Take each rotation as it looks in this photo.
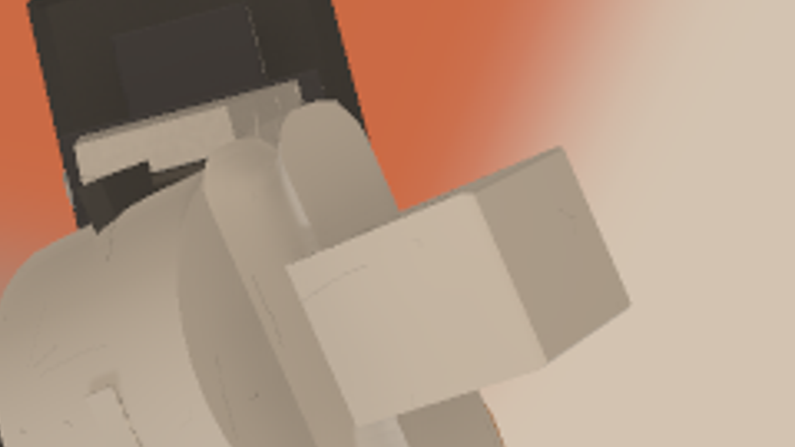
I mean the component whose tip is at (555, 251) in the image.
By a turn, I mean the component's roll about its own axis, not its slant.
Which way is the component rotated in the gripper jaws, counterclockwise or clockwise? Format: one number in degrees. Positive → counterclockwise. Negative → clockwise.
17.1
